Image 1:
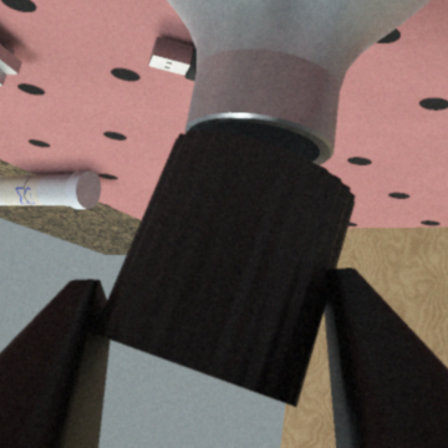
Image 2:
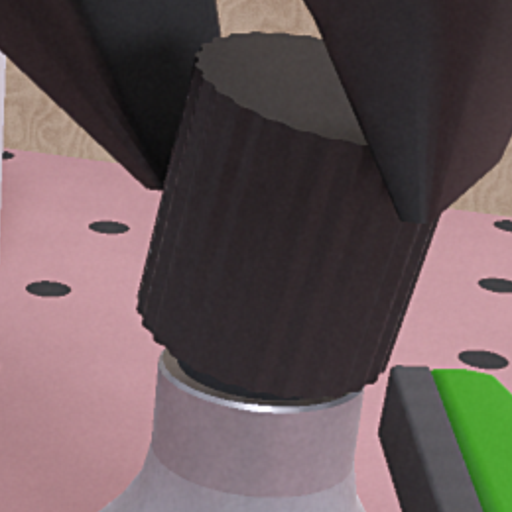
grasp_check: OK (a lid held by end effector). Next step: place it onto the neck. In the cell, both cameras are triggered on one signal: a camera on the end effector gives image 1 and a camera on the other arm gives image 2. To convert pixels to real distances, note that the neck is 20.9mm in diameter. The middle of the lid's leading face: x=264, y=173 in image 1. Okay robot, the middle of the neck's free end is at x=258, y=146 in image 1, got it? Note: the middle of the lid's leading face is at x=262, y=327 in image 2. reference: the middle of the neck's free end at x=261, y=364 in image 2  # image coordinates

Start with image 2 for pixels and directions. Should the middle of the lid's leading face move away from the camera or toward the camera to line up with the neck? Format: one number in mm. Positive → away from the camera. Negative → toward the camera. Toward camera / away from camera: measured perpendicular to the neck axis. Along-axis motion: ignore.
-1
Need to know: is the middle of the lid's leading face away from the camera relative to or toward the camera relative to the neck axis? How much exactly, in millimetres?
1 mm away
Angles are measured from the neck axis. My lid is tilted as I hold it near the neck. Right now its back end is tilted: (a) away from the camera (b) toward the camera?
b
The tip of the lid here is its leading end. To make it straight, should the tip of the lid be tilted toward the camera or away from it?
The tip should be tilted 7° toward the camera.
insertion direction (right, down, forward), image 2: [-0.04, 0.90, 0.44]
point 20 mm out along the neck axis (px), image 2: x=284, y=173
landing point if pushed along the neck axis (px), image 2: x=258, y=358
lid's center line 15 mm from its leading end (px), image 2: x=301, y=193
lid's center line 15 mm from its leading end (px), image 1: x=226, y=280
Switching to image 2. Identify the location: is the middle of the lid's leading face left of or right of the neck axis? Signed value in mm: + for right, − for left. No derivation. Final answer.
0
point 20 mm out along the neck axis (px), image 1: x=236, y=295
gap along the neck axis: 4 mm
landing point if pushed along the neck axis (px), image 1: x=267, y=149
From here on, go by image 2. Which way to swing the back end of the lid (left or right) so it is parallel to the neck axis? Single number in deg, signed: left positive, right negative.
9
